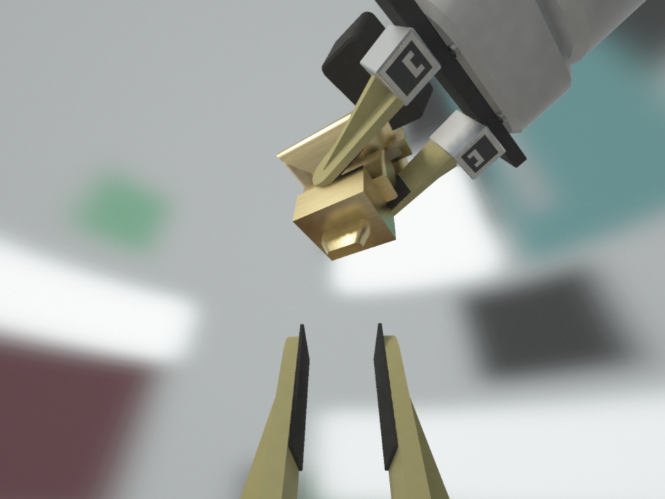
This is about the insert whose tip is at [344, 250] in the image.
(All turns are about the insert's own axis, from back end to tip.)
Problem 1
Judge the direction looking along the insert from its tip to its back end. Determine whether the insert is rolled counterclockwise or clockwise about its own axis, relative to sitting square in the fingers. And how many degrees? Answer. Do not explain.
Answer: Clockwise, 16.4°
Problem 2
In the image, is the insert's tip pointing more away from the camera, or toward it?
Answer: Toward
